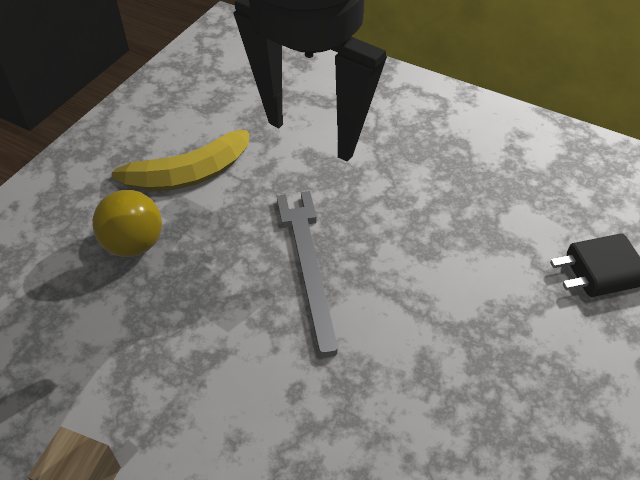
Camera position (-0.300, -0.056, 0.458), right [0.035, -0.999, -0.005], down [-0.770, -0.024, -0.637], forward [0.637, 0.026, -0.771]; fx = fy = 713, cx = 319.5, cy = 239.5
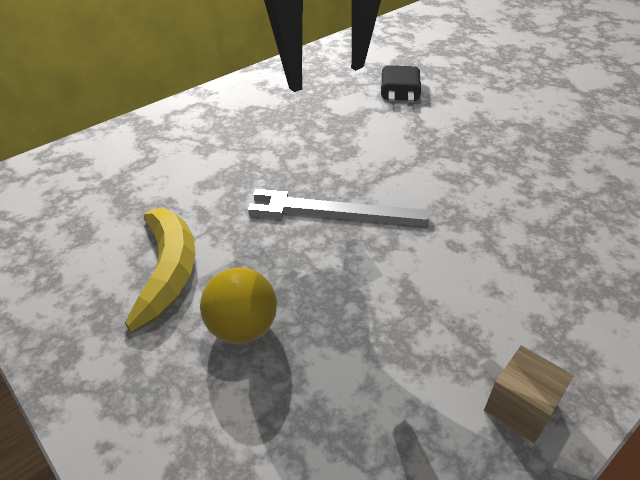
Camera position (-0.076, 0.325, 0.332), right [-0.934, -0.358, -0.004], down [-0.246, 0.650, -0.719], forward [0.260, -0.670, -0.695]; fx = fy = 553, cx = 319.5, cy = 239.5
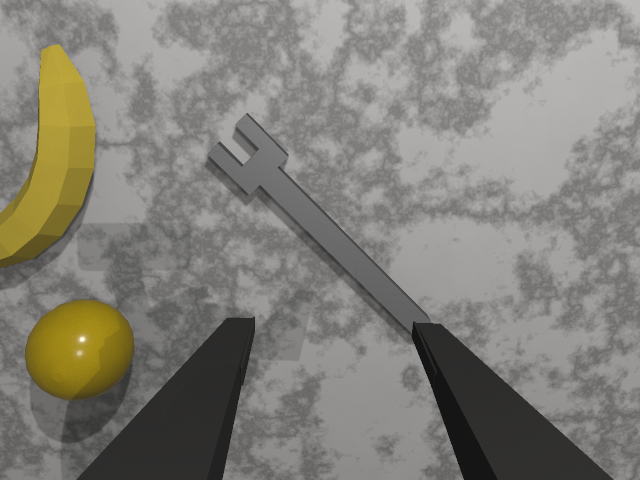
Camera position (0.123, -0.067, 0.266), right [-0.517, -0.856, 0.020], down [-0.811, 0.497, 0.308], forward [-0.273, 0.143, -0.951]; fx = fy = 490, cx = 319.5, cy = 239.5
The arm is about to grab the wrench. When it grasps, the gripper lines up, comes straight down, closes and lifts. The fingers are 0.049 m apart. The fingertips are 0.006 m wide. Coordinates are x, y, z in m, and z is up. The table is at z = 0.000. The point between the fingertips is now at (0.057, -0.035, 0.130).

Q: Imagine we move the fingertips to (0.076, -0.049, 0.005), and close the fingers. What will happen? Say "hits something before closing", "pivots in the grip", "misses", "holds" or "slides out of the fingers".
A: hits something before closing
